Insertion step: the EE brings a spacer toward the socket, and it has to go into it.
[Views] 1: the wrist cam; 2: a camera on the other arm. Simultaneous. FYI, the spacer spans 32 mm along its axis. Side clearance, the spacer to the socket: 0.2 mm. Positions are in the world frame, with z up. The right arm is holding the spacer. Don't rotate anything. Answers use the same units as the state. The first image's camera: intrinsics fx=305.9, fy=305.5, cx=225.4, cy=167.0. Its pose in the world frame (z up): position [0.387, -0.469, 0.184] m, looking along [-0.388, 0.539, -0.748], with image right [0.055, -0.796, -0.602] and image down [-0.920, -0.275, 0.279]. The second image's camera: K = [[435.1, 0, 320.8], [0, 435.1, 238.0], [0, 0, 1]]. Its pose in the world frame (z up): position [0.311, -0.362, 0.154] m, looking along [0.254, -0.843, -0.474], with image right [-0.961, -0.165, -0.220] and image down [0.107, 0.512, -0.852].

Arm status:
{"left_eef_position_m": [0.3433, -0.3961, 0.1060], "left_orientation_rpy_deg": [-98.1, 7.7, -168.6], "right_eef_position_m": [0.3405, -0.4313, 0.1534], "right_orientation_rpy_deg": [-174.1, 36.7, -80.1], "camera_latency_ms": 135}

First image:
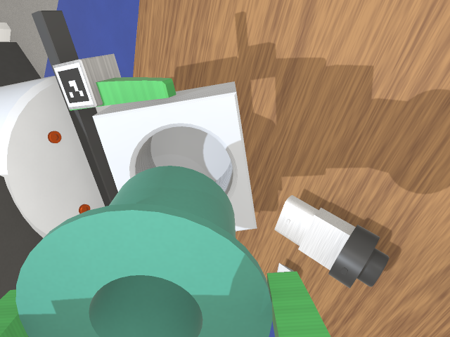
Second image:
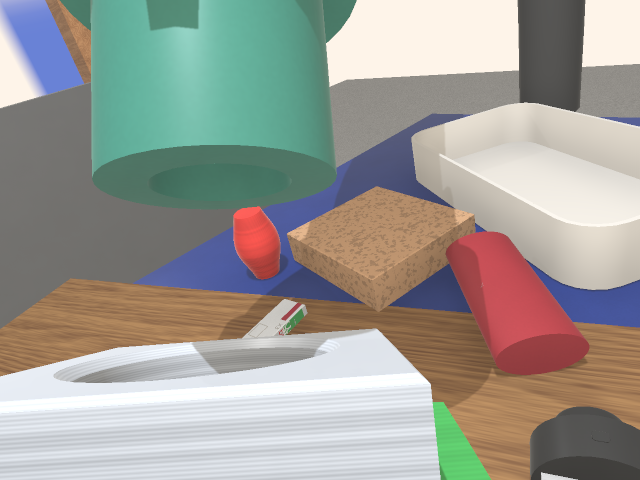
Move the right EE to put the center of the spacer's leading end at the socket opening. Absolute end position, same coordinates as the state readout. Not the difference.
[0.3436, -0.4166, 0.1346]
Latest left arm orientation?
[-98.1, 7.7, -168.6]
